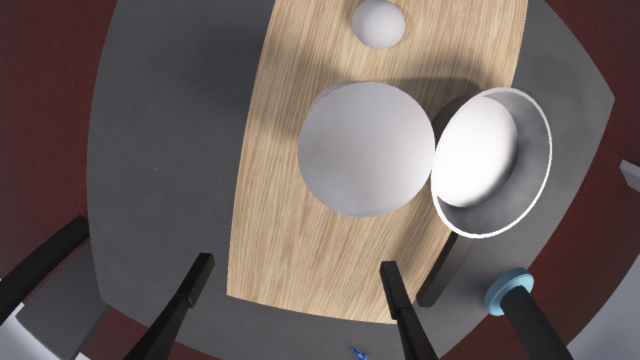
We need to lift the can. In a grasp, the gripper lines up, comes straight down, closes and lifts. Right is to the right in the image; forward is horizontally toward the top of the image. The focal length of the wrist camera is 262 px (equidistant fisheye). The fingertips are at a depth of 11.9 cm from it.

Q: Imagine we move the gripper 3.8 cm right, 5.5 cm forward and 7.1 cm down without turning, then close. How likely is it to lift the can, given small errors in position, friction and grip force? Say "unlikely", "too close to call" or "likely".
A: likely

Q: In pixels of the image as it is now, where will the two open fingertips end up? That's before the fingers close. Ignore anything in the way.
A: [298, 121] and [419, 127]

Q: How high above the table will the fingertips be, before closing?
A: 7.2 cm

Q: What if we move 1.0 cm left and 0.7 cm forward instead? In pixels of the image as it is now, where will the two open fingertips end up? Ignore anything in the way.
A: [194, 246] and [361, 256]

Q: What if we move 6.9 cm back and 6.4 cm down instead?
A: [258, 277] and [355, 280]

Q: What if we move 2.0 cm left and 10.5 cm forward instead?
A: [144, 38] and [343, 20]

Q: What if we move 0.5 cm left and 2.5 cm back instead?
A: [216, 293] and [365, 301]
